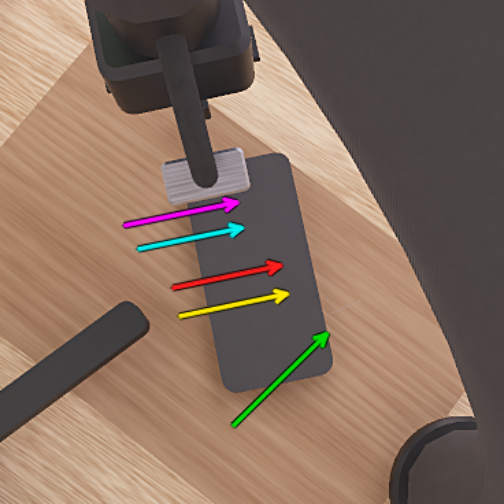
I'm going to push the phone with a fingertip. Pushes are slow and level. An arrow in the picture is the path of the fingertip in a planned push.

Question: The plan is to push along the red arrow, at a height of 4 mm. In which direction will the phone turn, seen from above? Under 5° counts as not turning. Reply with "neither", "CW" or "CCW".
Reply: neither

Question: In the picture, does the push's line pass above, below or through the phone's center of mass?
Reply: Through it

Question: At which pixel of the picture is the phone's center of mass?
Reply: [257, 270]
